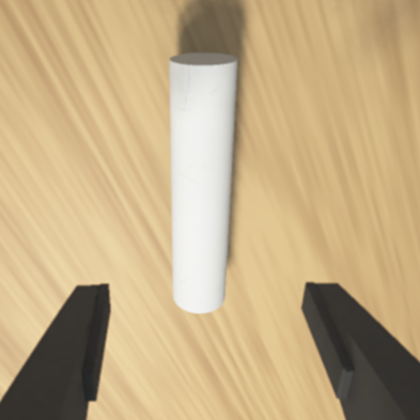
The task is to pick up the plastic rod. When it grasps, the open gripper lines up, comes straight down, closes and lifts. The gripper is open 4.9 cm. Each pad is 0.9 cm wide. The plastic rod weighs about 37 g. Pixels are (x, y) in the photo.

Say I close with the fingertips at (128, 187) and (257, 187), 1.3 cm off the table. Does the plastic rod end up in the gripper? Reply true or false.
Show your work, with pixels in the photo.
Way in: clear.
The fingers overlap it by 1.0 cm from their tips.
Width at the pads: 2.1 cm
Once gripped, the pads press on it about 15° from head-on.
Weight: about 37 g
Center of mass: (200, 192), 0.3 cm horizontally from the middle of where it's gripped
The pads can hold that.
Answer: true
